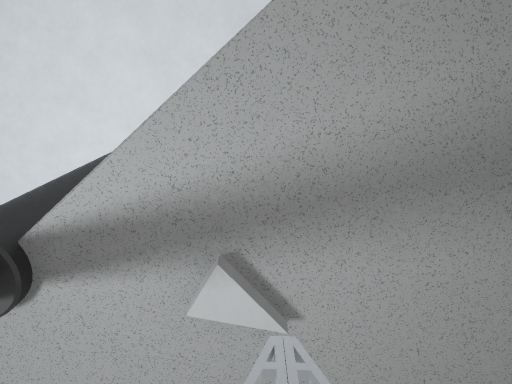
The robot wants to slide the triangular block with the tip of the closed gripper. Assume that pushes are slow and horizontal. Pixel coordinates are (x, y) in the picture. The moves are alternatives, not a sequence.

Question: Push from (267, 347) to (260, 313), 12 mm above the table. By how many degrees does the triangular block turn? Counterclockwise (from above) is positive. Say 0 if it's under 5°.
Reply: 15

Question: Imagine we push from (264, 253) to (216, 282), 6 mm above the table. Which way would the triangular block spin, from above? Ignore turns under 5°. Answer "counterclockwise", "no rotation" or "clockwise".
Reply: counterclockwise

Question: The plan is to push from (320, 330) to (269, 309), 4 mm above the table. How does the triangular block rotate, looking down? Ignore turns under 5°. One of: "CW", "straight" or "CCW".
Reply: CW

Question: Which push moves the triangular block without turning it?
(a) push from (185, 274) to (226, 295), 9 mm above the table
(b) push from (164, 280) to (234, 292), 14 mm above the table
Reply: (a)
